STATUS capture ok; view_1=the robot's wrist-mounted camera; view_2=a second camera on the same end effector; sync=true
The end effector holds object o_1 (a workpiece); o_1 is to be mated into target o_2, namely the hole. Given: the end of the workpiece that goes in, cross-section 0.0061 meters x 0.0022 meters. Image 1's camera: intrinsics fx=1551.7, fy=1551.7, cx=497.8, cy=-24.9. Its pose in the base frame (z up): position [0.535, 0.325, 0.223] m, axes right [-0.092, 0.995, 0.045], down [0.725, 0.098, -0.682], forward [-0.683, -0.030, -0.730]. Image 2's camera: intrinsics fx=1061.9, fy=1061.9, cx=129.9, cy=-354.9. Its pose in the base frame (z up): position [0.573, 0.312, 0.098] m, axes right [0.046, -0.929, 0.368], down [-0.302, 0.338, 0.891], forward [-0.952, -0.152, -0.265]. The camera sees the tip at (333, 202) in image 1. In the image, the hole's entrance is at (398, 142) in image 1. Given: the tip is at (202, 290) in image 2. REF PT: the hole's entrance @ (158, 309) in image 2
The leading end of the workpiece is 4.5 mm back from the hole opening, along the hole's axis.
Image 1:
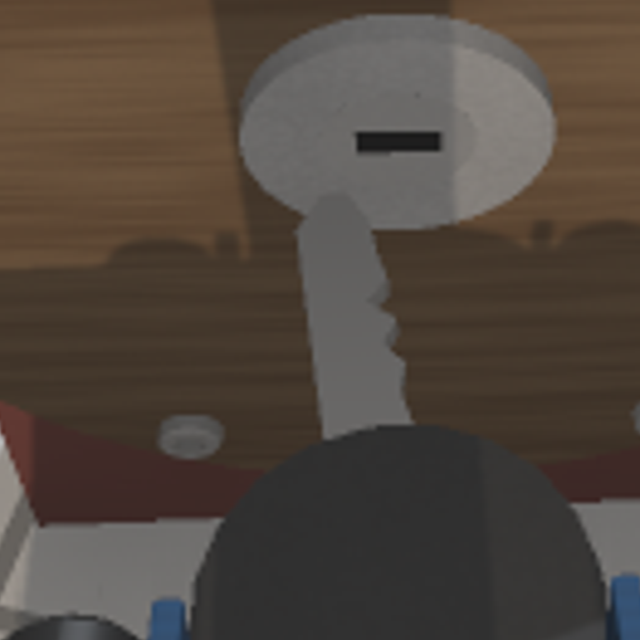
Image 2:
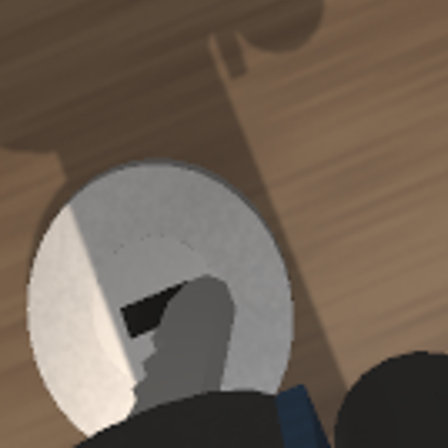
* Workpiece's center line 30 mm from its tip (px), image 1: (393, 579)
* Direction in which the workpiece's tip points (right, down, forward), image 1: [-0.20, -0.67, 0.72]
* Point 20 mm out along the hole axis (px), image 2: (137, 408)
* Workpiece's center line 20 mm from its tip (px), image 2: (165, 427)
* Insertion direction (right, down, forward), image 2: [0.10, 0.24, 0.96]
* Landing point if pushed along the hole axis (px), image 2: (204, 273)
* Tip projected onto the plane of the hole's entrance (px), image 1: (334, 153)

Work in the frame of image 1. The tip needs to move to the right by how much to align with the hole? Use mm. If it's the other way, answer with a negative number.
+5.0

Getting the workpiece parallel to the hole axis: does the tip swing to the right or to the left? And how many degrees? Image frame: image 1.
Right, 7°

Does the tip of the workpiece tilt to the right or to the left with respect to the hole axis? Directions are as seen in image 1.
Left

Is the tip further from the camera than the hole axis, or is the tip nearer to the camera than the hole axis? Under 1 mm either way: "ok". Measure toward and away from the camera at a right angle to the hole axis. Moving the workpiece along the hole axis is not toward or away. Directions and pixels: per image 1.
Further

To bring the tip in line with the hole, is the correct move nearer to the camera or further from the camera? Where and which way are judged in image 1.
Nearer

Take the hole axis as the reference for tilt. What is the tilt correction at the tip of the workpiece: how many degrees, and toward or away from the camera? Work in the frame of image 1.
5° toward the camera

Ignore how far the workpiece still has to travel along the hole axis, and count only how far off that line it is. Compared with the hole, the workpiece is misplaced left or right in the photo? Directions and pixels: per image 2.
Right

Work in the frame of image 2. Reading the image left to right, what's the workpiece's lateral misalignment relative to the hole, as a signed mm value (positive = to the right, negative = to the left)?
+3.5 mm
